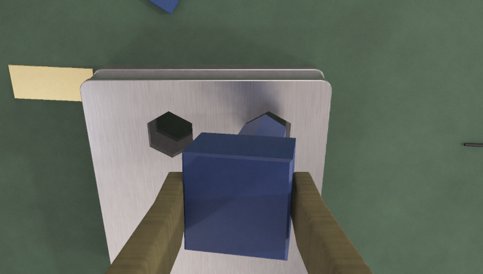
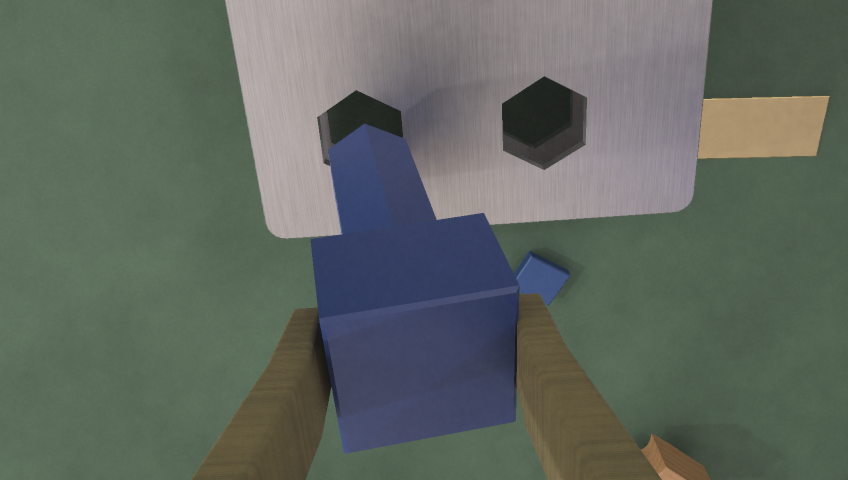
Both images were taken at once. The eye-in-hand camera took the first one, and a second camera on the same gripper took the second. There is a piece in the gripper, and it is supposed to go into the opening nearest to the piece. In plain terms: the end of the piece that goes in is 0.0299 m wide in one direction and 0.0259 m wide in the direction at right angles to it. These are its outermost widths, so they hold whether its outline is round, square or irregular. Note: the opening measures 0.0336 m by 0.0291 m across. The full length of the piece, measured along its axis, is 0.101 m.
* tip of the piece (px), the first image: [264, 137]
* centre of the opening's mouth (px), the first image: [267, 135]
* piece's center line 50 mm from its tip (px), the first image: [253, 164]
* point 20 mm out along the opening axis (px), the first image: [270, 148]
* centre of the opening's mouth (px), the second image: [361, 137]
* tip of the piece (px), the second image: [369, 164]
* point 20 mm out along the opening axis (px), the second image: [357, 155]
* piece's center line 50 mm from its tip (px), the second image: [391, 247]
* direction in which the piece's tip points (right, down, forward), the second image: [-0.18, -0.56, 0.81]
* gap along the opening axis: 14.7 mm
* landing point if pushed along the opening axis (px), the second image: [371, 150]
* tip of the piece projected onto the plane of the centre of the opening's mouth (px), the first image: [263, 128]
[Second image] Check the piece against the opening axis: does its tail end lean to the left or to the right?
right
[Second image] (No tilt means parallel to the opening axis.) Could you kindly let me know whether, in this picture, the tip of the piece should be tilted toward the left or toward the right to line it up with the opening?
The tip should be tilted toward the right.
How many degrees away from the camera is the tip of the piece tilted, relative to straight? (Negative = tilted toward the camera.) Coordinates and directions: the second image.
-6°
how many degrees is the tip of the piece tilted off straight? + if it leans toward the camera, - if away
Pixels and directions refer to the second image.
+6°
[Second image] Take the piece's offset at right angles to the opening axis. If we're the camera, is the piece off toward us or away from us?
away from us
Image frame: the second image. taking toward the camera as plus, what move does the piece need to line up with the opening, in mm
+3.8 mm
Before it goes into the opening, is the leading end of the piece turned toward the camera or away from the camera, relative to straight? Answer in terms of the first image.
away
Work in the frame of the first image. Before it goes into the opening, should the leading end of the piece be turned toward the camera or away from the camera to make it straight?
toward
